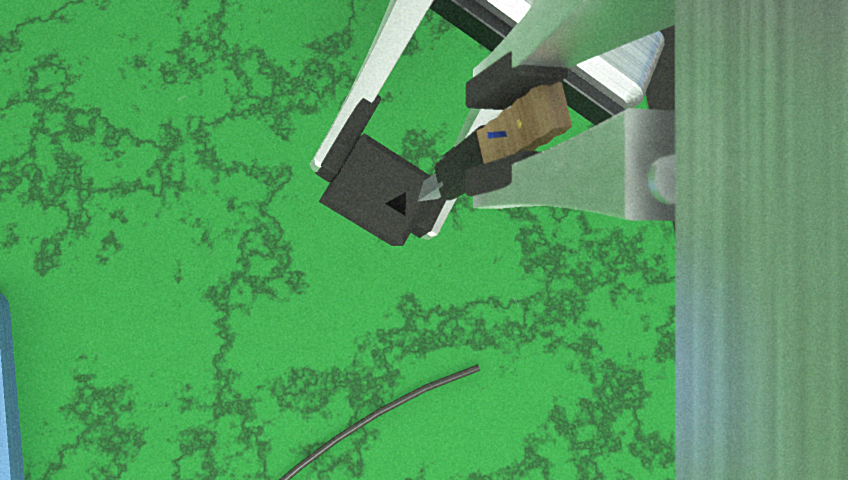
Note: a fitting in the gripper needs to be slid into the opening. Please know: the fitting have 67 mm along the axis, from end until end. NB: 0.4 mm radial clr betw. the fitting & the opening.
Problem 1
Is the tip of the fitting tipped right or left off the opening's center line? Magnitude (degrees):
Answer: Left, 7°

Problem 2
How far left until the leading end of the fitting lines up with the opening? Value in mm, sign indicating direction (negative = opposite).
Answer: 3

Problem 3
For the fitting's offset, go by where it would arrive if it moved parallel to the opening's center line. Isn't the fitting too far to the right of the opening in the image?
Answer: Yes

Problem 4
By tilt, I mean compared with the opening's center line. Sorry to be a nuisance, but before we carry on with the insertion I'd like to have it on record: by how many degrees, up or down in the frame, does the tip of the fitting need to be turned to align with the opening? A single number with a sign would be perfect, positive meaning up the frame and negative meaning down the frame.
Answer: +11°

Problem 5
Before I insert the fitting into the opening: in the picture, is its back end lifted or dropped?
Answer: Lifted

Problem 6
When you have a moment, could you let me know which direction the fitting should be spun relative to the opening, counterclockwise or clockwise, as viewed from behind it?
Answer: Clockwise

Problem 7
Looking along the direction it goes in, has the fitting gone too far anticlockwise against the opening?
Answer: Yes

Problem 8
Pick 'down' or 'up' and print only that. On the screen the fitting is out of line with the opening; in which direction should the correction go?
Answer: down

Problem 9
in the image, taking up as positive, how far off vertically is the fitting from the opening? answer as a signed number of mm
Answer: +2 mm

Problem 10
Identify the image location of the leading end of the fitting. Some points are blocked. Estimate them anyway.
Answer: (425, 194)

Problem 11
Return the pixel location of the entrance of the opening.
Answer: (398, 203)

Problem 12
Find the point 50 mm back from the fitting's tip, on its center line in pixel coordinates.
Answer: (514, 133)

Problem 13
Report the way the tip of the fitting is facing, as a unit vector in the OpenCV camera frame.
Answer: [-0.37, 0.20, 0.91]

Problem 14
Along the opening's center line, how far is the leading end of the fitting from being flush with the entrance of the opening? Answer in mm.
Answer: Hard to tell when looking along the axis: about 15 to 37 mm. A look from the side would settle it.

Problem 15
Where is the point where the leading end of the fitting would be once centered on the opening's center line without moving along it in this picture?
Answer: (415, 199)

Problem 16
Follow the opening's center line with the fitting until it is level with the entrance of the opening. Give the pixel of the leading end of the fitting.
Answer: (407, 199)
